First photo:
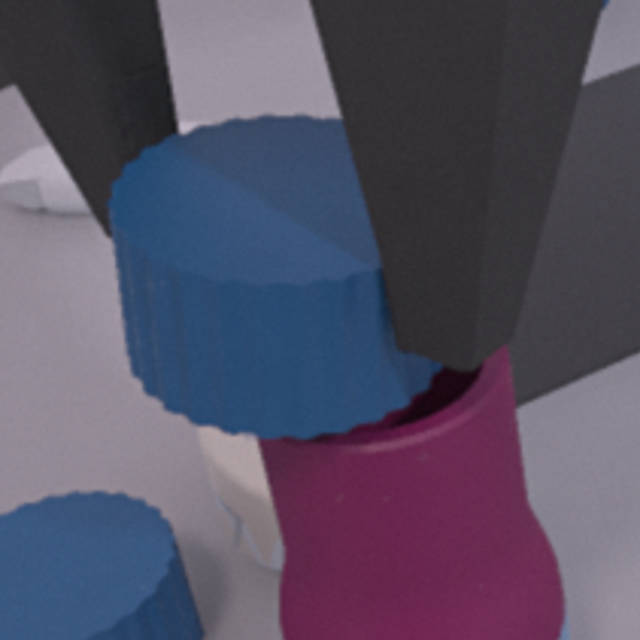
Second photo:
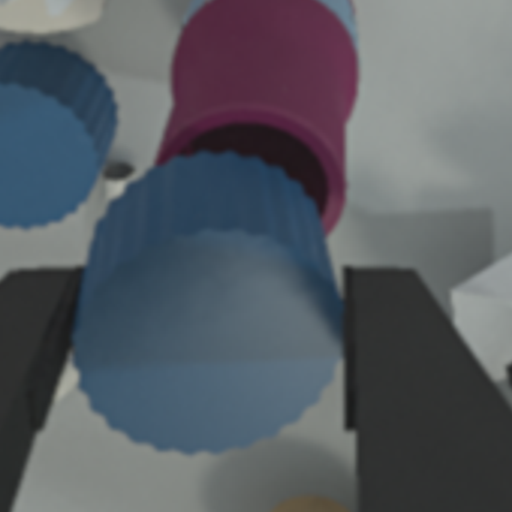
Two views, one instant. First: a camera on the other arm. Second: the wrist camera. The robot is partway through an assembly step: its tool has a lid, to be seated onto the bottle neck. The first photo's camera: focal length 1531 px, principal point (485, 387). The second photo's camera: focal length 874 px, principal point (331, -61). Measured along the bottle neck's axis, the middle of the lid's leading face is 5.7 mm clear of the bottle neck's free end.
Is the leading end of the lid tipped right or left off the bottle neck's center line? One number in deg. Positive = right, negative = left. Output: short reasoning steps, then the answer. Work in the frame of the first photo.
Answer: Leading end at (288, 339)
10 mm back along its center line: (284, 255)
If it were straight, that would be at (269, 253)
The difference has a component of 15.2 px right
At about 10.26 px/mm, that's 15.2 / 10.26 = 1.5 mm
Its back end leans asin(1.5 / 10) = 9° that way, so its leading end points left
=> -9
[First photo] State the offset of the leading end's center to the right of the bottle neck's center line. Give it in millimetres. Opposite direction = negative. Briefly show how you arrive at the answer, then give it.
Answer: Leading end at (288, 339), bottle neck at (376, 368)
Gap along the axis ≈ 5.7 mm
Pushed straight on, it lands at (299, 385)
Its miss has a component of 79.6 px left
Scale that way ≈ 9.64 px/mm
Offset = 79.6 / 9.64 = 8.3 mm
=> -8.3
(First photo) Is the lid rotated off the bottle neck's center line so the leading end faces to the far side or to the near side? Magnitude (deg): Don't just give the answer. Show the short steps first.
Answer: If it were straight, the lid would be seen about 59° from end-on
It's seen about 55° from end-on
Its back end leans 59 - 55 = 4° to the near side, so its leading end points to the far side
=> far side, 4°
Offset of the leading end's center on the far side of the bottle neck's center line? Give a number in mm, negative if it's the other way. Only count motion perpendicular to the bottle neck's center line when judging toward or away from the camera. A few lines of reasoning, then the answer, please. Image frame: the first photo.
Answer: The first photo: leading end at (288, 339), bottle neck at (376, 368)
The second photo: leading end at (209, 256), bottle neck at (248, 191)
Let g be the gap along the axis, d the offset away from the first photo's camera, and s the offset to the right in the first photo
s ≈ -8.3 mm
In the first photo it looks 4.6 mm out along the axis: 0.84 g + 0.54 d + 0.02 s = 4.6
In the second photo it looks -4.1 mm across the axis (right is positive): -0.86 d + 0.5 s = -4.1
Solving: g = 5.7 mm, d = -0.1 mm
=> -0.1
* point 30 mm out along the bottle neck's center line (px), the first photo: (325, 101)
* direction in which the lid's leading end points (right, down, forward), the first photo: [-0.04, 0.80, 0.60]
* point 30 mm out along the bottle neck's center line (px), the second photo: (223, 362)
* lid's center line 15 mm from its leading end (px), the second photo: (211, 334)
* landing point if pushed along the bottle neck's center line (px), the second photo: (214, 229)
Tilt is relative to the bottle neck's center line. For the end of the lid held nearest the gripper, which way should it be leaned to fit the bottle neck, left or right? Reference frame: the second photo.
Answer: left
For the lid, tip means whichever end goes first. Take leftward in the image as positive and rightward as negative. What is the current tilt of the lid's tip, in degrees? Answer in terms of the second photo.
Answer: 8°
